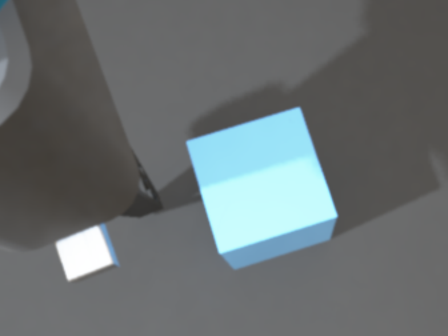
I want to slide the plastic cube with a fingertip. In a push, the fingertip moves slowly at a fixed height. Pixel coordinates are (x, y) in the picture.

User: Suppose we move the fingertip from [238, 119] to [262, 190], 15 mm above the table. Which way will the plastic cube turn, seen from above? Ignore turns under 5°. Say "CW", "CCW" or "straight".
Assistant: straight
